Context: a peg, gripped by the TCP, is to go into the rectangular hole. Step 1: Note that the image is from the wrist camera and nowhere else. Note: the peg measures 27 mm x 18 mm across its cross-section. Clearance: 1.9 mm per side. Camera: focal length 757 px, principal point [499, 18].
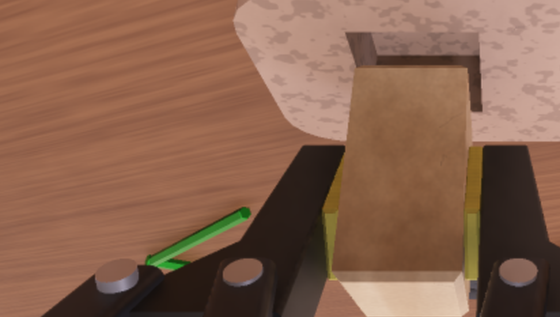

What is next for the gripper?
It's lined up and straight, so push it straight in.
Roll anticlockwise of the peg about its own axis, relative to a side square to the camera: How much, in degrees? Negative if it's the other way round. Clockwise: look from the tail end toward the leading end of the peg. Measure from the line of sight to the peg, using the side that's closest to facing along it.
7
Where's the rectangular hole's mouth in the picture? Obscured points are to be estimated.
[420, 76]
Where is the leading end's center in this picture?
[419, 98]
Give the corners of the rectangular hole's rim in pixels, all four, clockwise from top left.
[344, 32], [479, 32], [482, 112], [371, 112]
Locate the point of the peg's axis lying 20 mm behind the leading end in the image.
[412, 211]
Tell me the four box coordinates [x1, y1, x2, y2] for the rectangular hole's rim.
[344, 32, 482, 112]
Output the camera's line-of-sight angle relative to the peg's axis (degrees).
64
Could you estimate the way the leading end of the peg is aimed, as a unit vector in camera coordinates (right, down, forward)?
[0.00, -0.85, 0.53]
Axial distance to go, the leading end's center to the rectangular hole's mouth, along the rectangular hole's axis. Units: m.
0.0047 m
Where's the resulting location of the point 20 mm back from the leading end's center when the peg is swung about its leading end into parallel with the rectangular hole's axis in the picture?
[412, 211]
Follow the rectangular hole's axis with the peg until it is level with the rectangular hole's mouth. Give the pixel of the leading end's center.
[420, 74]
